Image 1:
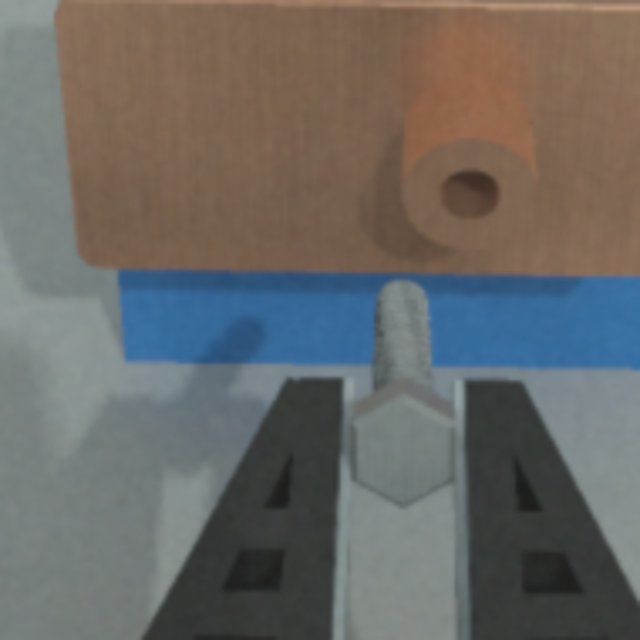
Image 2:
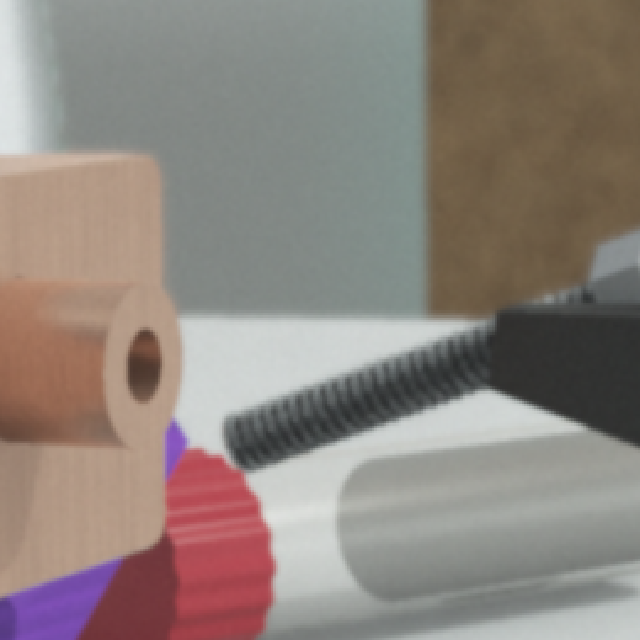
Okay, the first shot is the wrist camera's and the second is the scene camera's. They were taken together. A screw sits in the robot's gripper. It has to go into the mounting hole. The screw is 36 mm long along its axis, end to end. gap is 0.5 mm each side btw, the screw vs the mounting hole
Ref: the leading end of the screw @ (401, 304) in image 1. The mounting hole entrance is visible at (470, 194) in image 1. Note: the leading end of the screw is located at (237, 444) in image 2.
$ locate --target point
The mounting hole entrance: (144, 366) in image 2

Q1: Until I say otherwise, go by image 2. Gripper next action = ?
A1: Tilt the screw's tail end 21° down in the image and 3° away from the camera, pivoting on its leading end. Move the screw 5.6 mm up in the image and 5.8 mm away from the camera. Then slide it straight in.
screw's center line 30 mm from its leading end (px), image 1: (403, 425)
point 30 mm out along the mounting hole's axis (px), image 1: (479, 405)
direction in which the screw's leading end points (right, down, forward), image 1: [-0.01, -0.16, 0.99]
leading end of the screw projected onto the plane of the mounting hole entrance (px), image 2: (104, 436)
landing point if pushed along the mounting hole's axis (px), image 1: (401, 232)
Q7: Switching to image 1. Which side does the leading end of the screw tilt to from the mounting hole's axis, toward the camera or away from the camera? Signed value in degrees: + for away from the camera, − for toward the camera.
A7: 21
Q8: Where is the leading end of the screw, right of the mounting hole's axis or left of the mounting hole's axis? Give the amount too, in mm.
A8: left, 6.8 mm
